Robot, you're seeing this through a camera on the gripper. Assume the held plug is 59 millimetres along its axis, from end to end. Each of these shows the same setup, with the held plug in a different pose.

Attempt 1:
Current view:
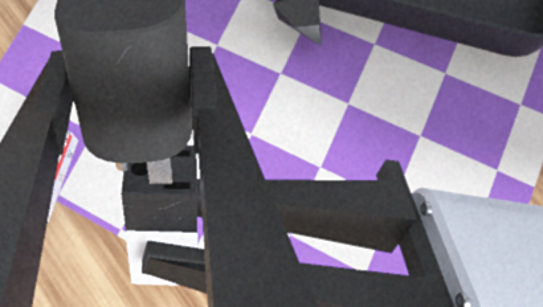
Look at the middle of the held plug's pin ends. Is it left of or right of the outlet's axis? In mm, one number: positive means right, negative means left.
-5
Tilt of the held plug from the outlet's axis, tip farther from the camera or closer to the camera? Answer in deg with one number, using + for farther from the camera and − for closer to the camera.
1
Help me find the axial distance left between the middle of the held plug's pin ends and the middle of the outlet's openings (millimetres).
4

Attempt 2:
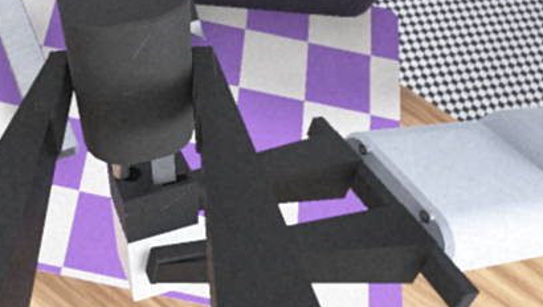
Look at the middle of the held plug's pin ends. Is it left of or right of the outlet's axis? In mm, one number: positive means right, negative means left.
-3
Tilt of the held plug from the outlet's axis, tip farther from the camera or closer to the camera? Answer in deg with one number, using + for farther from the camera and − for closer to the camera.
0
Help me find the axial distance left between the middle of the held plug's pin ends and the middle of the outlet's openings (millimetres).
0

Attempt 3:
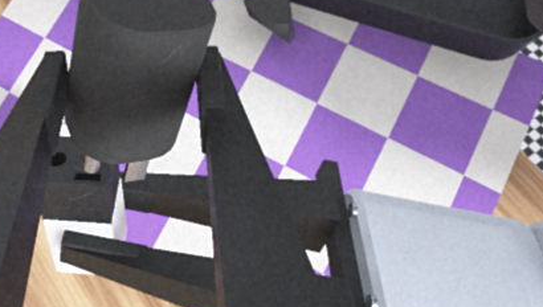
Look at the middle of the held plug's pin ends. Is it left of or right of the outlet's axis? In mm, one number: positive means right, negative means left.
10
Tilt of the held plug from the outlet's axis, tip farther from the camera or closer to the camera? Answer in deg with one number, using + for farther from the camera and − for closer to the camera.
3
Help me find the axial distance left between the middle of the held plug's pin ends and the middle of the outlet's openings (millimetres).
4

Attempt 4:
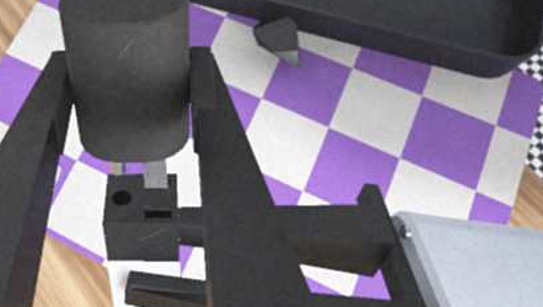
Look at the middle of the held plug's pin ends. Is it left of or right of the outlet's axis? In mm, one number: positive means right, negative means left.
0
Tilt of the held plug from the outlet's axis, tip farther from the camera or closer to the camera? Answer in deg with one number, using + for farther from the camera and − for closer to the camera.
0
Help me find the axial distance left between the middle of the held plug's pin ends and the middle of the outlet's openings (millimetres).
11

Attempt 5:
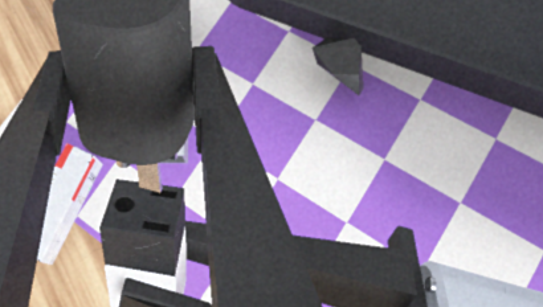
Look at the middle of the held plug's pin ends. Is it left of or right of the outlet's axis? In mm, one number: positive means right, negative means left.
1
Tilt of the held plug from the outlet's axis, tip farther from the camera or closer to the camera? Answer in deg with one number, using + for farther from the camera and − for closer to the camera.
2
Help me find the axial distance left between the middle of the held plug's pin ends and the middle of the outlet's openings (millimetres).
13

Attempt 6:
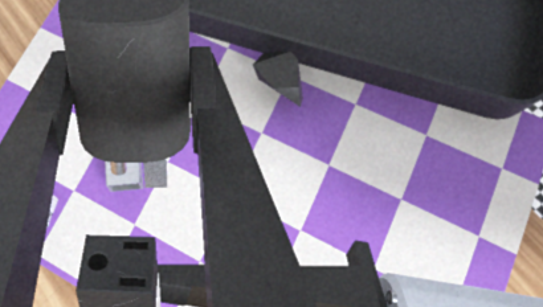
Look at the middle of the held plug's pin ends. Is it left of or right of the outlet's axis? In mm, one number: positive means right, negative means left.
10
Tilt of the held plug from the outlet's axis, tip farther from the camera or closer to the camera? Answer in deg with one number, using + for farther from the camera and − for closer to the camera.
0
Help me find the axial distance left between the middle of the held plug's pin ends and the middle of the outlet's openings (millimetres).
26
